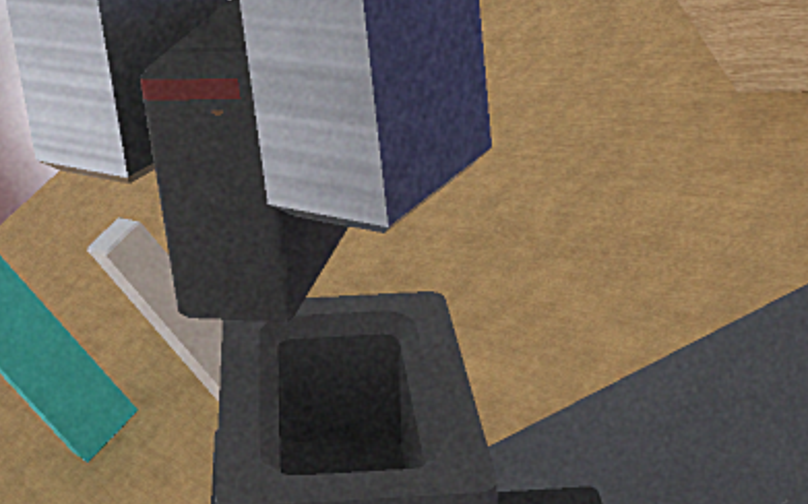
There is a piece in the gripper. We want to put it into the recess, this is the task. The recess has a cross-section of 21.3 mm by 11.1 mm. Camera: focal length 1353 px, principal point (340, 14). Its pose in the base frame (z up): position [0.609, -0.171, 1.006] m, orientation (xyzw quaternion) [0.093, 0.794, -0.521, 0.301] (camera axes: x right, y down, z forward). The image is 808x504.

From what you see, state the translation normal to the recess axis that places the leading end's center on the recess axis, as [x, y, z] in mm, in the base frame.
[-5.1, 1.7, -2.9]
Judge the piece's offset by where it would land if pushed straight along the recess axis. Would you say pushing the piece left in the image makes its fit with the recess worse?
Yes
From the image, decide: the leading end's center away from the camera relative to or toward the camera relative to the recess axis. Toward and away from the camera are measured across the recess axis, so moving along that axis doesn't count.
Away
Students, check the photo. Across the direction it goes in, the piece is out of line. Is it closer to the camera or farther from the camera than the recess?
Farther
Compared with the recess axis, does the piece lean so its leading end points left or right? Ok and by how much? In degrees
Right, 5°
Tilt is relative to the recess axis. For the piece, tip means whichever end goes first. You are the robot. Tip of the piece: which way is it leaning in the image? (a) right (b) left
a
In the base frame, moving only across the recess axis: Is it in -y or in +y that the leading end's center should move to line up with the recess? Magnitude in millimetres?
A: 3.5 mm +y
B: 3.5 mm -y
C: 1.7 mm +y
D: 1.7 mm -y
C
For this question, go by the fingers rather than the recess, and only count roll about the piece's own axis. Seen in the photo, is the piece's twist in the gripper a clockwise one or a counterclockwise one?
It's a counterclockwise twist.
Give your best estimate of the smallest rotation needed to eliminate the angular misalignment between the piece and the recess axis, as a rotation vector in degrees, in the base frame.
[1, -5, 0]
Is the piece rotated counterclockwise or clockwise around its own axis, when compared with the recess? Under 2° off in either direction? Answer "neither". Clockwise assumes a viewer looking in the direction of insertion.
Clockwise
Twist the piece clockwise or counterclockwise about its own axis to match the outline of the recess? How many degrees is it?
Counterclockwise, 20°
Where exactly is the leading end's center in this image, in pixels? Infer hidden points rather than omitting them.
(275, 264)
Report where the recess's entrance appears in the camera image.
(344, 384)
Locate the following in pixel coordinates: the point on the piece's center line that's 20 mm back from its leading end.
(243, 36)
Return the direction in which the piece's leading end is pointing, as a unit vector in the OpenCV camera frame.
[0.11, 0.95, 0.28]
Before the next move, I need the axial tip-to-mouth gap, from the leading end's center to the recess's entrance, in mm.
9.7 mm
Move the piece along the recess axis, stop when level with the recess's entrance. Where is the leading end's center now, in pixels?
(279, 368)
